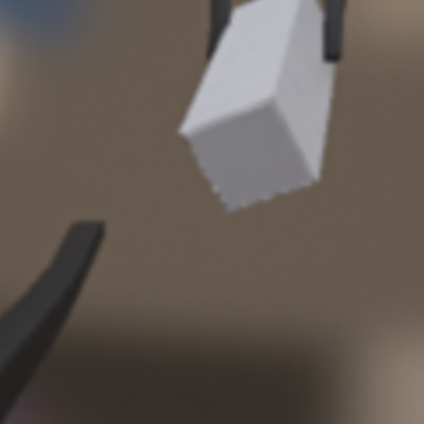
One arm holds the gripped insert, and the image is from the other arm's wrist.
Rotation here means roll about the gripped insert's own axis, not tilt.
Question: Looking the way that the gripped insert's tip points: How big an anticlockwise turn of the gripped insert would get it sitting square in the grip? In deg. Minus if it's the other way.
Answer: 22
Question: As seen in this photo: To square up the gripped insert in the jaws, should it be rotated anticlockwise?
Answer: No
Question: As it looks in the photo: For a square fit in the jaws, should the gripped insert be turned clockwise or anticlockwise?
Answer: Clockwise
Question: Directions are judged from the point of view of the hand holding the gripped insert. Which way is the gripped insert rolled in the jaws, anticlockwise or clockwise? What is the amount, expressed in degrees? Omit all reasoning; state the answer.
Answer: Clockwise, 22°
